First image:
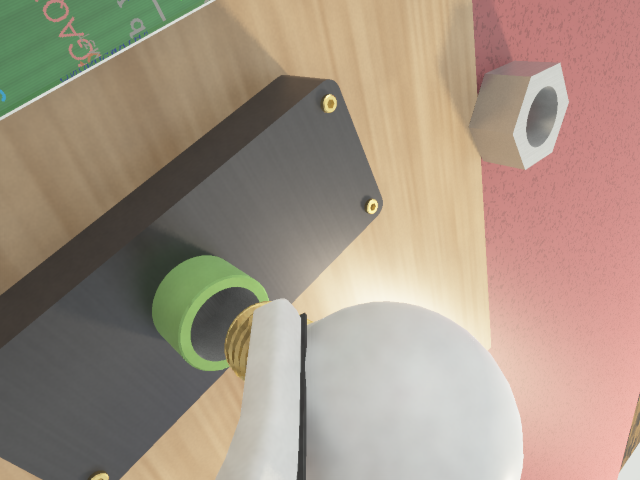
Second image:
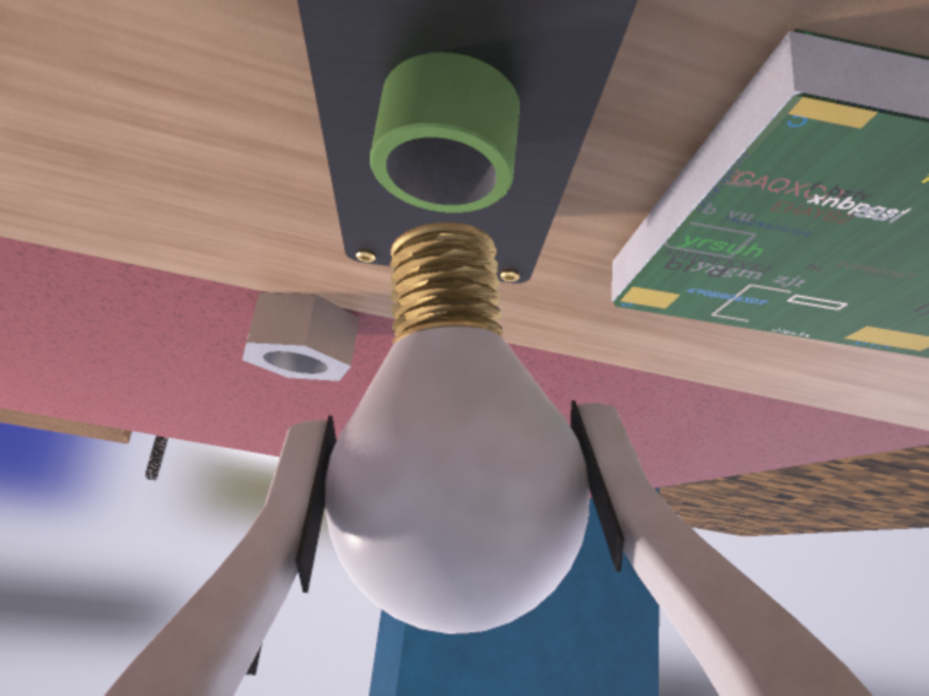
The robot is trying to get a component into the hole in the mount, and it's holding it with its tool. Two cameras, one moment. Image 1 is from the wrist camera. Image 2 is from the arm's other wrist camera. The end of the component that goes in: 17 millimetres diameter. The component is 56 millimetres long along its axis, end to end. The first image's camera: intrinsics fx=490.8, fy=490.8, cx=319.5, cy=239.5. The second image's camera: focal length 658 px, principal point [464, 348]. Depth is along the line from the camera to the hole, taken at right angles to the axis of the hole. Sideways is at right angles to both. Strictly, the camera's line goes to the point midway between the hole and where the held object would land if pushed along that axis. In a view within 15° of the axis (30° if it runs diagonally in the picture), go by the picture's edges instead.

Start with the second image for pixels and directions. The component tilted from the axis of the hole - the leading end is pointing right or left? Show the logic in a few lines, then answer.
Leading end at [442, 247]
50 mm back along its center line: [462, 580]
If it were straight, that would be at [396, 579]
The difference has a component of 65.8 px right
At about 7.55 px/mm, that's 65.8 / 7.55 = 8.7 mm
Its back end leans asin(8.7 / 50) = 10° that way, so its leading end points left
=> Left
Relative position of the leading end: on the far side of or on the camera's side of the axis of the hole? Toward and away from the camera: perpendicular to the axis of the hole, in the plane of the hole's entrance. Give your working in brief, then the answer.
The second image: leading end at [442, 247], hole at [441, 173]
The first image: leading end at [260, 339], hole at [227, 324]
Let g be the gap along the axis, d the offset away from the second image's camera, and s the offset to the right in the second image
s ≈ 1.9 mm
In the second image it looks 11.2 mm out along the axis: 0.82 g + 0.58 d - 0.01 s = 11.2
In the first image it looks -1.8 mm across the axis (down is positive): -0.99 d - 0.17 s = -1.8
Solving: g = 12.6 mm, d = 1.5 mm
=> Far side
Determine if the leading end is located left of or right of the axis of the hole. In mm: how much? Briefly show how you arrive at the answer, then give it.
Leading end at [442, 247], hole at [441, 173]
Gap along the axis ≈ 12.6 mm
Pushed straight in, it lands at [452, 181]
Its miss has a component of 11.8 px right
Scale that way ≈ 6.1 px/mm
Offset = 11.8 / 6.1 = 1.9 mm
=> 1.9 mm right
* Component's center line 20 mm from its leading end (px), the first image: [315, 377]
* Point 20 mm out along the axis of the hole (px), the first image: [279, 367]
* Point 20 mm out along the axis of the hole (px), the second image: [425, 283]
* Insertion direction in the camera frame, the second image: [0.11, -0.93, 0.35]
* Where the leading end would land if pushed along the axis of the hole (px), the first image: [228, 314]
